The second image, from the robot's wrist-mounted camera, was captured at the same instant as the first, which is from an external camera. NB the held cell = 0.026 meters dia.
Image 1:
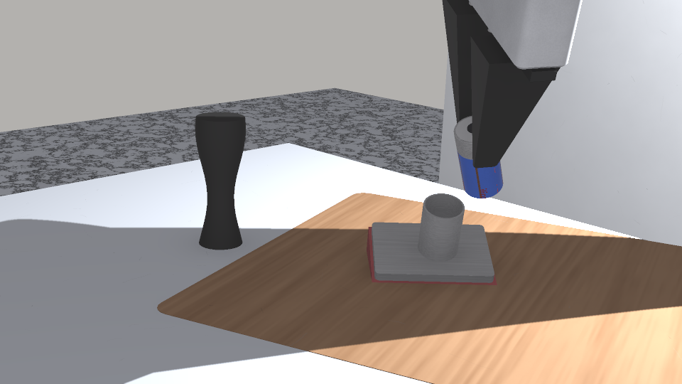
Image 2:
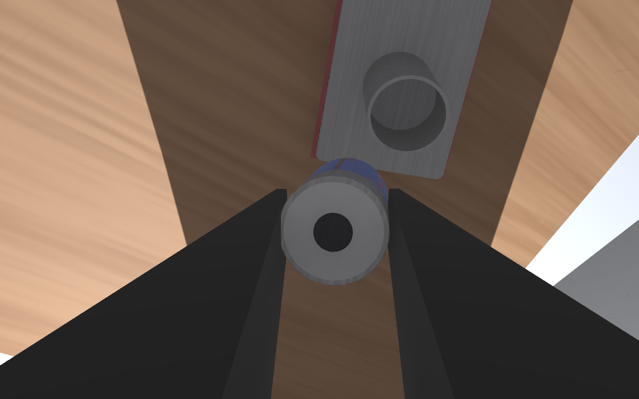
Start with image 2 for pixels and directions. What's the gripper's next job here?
Tilt the held cell's back end 17 degrees away from the camera, pivoting on its leading end. Shift the held cell 25 mm right and 12 mm towards the camera. Then guide it straight in.
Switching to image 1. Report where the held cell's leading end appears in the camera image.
[483, 184]
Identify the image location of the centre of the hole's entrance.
[444, 206]
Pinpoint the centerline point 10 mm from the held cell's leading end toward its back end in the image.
[481, 174]
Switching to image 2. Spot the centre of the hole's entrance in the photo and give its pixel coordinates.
[408, 116]
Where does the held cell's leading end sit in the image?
[346, 198]
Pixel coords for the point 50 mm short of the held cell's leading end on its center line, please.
[333, 231]
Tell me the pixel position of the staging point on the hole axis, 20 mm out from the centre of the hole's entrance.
[414, 134]
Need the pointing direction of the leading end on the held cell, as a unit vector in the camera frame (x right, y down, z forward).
[0.11, -0.15, 0.98]
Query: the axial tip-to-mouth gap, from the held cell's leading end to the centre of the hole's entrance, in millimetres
33 mm
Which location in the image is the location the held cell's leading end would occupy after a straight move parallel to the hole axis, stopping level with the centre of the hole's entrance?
[345, 159]
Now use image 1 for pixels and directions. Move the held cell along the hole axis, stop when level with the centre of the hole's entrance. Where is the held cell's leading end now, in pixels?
[476, 223]
